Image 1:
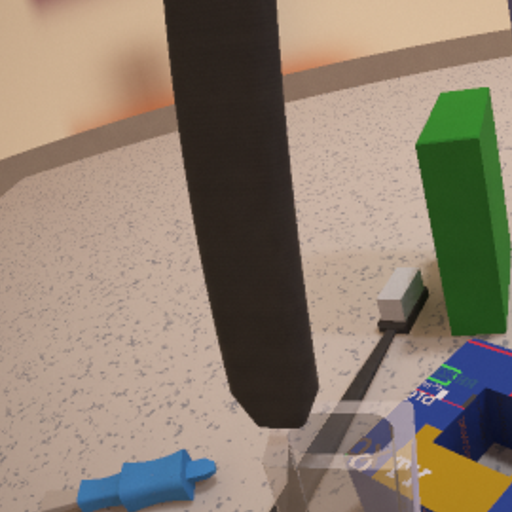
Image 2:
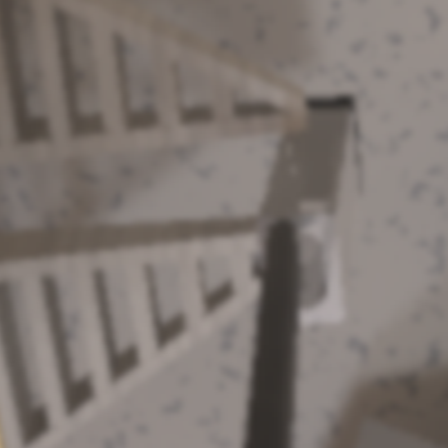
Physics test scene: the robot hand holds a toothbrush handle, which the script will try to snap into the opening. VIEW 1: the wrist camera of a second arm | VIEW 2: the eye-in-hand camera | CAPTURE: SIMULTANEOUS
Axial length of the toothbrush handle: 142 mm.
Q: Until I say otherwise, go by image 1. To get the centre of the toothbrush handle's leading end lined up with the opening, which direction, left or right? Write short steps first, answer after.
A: Leading end at [280, 420], opening at [340, 433]
Gap along the axis ≈ 2.6 mm
Pushed straight in, it lands at [285, 439]
Its miss has a component of 54.6 px left
Scale that way ≈ 10.25 px/mm
Offset = 54.6 / 10.25 = 5.3 mm
Answer: Right
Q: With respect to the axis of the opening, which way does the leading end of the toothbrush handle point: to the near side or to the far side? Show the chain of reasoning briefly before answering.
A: If it were straight, the toothbrush handle would be seen about 47° from end-on
It's seen about 50° from end-on
Its back end leans 50 - 47 = 3° to the far side, so its leading end points to the near side
Answer: Near side
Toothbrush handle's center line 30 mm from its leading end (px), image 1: [228, 99]
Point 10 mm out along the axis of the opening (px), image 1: [326, 353]
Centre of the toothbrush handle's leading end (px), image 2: [285, 239]
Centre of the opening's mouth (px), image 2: [300, 270]
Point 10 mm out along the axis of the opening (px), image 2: [292, 310]
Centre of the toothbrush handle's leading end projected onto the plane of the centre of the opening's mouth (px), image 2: [287, 230]
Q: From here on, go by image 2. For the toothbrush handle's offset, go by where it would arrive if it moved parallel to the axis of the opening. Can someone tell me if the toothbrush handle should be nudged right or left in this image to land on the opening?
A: It should be nudged right.
